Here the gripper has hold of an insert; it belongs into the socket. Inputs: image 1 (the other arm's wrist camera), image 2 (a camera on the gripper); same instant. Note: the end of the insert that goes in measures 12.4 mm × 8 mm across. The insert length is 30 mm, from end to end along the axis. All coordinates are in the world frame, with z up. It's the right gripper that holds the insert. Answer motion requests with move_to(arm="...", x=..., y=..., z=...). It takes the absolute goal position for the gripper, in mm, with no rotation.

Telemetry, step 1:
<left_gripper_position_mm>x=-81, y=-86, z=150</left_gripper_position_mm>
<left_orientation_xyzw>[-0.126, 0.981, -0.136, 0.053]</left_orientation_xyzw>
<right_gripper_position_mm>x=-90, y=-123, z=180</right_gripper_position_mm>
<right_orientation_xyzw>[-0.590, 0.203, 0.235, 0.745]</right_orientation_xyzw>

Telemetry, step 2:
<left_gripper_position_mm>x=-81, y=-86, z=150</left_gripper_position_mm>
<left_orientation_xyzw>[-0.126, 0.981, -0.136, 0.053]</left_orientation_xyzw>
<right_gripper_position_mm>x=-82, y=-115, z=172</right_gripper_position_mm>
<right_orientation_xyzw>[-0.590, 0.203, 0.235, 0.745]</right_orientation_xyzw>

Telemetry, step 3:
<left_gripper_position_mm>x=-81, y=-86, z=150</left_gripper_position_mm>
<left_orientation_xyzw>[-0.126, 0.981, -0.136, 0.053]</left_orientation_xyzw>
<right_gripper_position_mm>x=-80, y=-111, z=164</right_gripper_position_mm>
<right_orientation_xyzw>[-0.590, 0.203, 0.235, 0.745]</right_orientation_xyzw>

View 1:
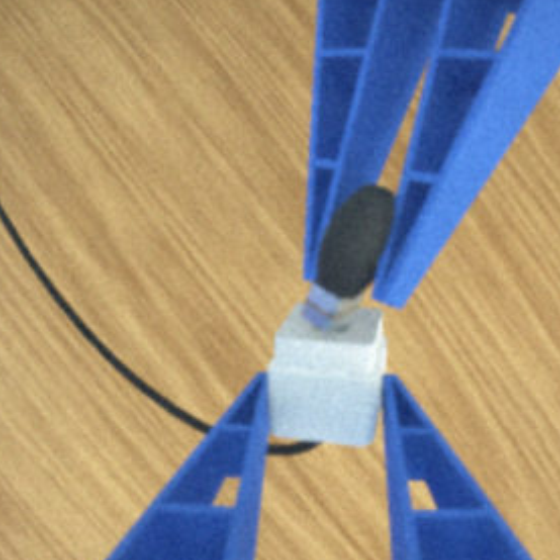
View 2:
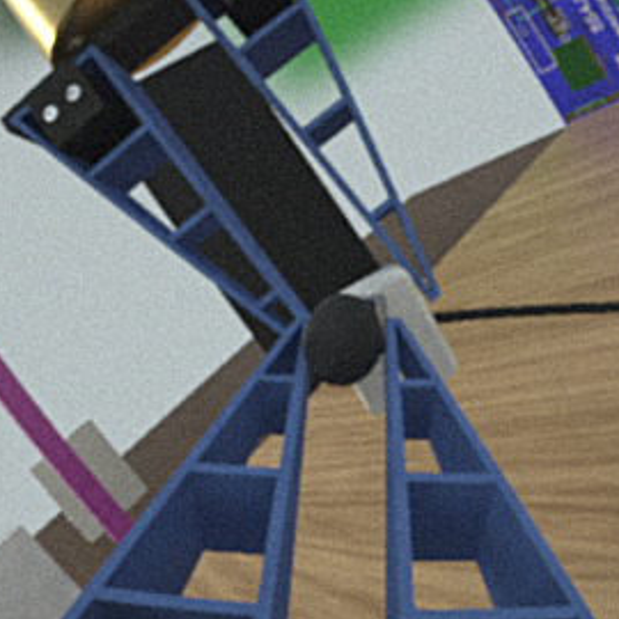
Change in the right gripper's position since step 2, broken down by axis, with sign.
x=2, y=4, z=-8
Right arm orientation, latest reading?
[-0.590, 0.203, 0.235, 0.745]
